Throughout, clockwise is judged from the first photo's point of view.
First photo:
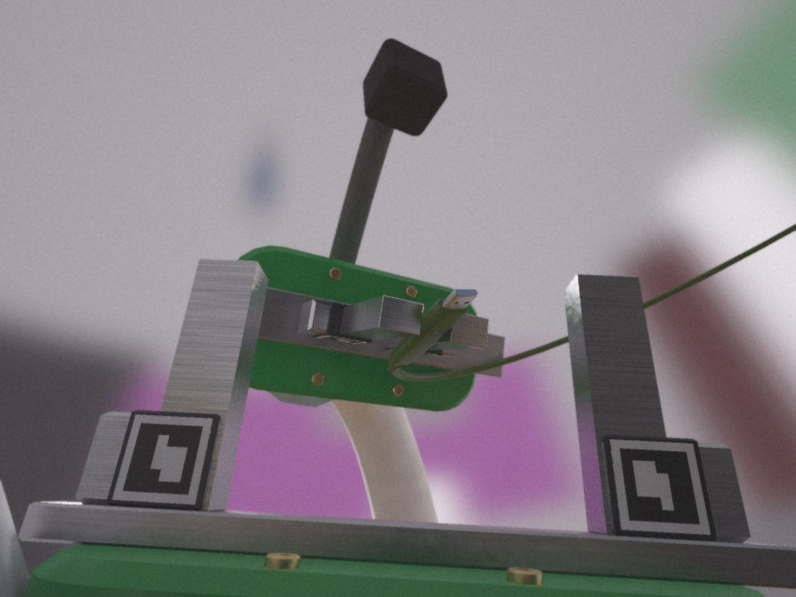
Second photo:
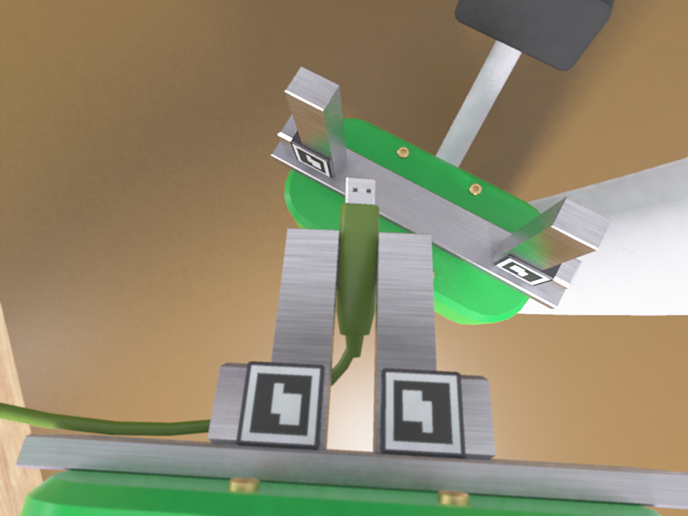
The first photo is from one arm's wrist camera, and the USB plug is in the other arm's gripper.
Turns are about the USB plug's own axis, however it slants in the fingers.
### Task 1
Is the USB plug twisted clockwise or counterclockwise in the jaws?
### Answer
Counterclockwise
